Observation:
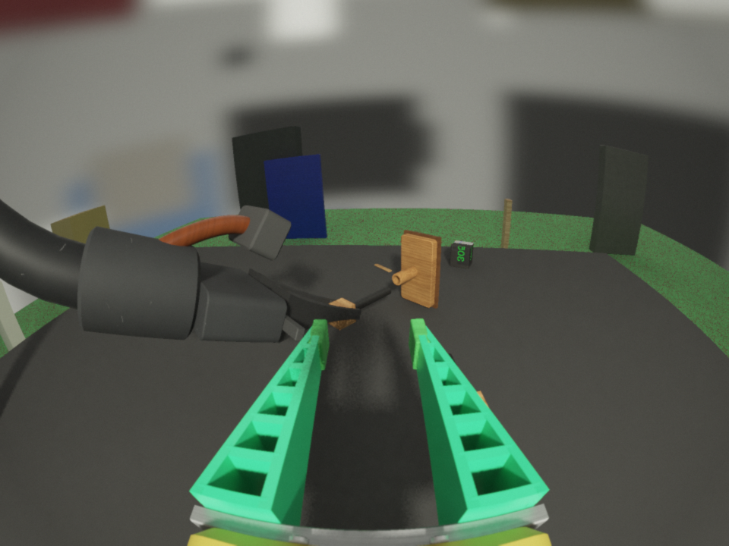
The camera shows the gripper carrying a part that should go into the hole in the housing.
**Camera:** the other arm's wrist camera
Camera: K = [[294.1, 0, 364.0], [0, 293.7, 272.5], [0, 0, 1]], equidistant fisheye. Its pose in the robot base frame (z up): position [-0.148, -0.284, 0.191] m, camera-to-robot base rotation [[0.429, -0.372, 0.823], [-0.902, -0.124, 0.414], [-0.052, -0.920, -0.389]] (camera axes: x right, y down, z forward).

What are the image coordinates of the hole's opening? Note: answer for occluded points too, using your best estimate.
[396, 279]
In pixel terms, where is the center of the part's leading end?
[388, 290]
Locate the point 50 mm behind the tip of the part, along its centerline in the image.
[355, 306]
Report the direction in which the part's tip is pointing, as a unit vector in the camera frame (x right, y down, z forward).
[0.73, -0.30, 0.61]
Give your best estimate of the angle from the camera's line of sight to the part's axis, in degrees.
49°
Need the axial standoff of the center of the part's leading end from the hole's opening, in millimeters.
19 mm
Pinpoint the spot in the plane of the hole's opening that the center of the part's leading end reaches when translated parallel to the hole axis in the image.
[398, 284]
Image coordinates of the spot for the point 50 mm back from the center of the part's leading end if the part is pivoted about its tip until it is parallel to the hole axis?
[355, 306]
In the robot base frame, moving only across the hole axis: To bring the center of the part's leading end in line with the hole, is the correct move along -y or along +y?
+y
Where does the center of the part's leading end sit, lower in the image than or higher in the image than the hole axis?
lower
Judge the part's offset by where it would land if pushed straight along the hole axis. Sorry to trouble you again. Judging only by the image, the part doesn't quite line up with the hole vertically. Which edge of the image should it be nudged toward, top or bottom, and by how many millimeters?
Top, 7 mm
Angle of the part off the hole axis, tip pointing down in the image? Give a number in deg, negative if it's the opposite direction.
0
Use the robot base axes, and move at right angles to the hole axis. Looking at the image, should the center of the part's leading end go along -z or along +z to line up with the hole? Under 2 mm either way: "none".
+z
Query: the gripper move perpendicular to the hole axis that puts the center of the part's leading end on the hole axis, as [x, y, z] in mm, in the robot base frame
[1.4, 3.4, 5.6]
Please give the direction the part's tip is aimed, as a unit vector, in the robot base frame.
[0.93, -0.37, 0.00]
